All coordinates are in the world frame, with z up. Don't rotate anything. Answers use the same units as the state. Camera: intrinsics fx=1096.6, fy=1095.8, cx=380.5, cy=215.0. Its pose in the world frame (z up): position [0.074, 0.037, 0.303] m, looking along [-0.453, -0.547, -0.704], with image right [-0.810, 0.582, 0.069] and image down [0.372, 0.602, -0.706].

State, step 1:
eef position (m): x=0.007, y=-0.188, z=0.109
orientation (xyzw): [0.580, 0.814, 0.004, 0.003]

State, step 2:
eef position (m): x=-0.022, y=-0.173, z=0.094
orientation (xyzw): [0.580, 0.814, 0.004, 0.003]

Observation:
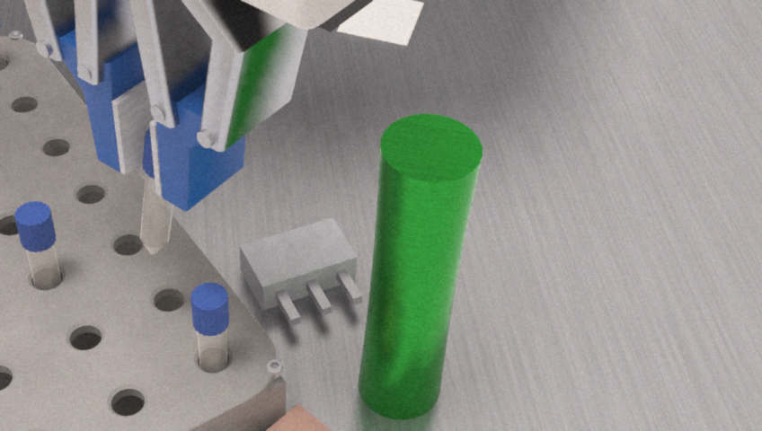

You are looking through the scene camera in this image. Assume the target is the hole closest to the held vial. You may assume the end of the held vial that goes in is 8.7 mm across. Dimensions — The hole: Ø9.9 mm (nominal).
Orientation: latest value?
[0.580, 0.814, 0.004, 0.003]
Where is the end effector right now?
x=-0.022, y=-0.173, z=0.094
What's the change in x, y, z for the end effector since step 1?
x=-0.029, y=0.015, z=-0.015
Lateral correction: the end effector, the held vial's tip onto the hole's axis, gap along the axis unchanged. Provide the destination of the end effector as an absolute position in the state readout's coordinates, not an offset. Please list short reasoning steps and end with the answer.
Now at x=-0.022, y=-0.173, z=0.094
Move by x=-0.004, y=-0.002, z=0.000
x: -0.022 - 0.004 = -0.026
y: -0.173 - 0.002 = -0.175
z: 0.094 + 0.000 = 0.094
So: x=-0.026, y=-0.175, z=0.094
